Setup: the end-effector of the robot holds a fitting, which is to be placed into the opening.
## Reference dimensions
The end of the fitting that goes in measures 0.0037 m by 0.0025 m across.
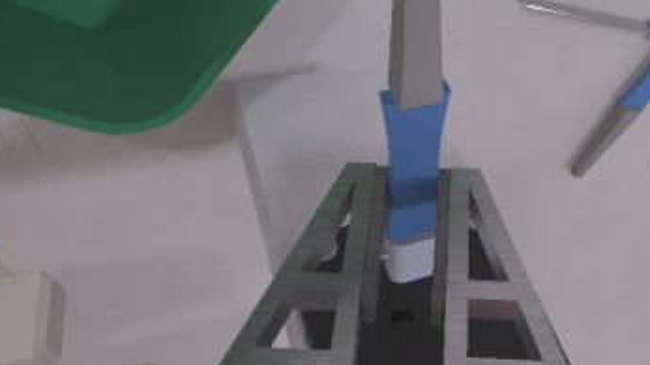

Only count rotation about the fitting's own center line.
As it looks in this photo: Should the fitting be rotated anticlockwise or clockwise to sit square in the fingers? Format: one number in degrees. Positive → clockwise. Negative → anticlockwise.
22
